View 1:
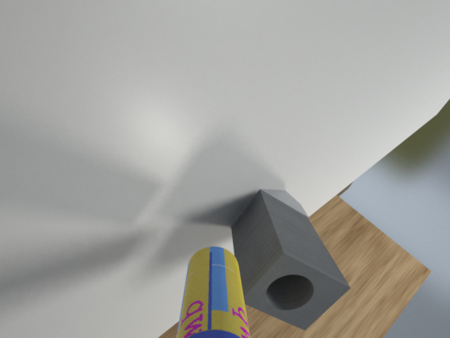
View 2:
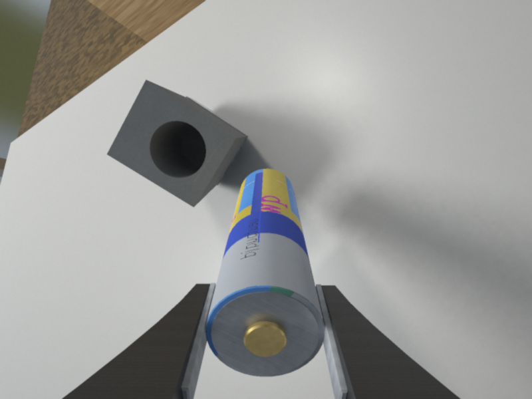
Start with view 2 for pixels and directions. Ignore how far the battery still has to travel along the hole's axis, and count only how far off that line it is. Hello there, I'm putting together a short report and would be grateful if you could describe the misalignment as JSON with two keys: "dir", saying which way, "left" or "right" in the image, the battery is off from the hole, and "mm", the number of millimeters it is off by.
{"dir": "right", "mm": 34.3}
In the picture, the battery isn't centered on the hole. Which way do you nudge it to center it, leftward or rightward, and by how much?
Leftward, 34.3 mm
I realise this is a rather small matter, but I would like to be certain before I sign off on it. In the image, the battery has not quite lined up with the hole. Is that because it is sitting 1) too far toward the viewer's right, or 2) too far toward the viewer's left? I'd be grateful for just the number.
1
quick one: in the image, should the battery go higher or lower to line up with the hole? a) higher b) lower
a
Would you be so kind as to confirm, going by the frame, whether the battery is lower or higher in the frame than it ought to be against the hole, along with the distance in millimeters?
Lower, 17.0 mm
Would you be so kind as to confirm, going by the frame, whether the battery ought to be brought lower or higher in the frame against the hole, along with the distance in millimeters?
Higher, 17.0 mm
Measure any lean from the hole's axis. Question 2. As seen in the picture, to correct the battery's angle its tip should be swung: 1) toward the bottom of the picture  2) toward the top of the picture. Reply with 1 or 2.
1
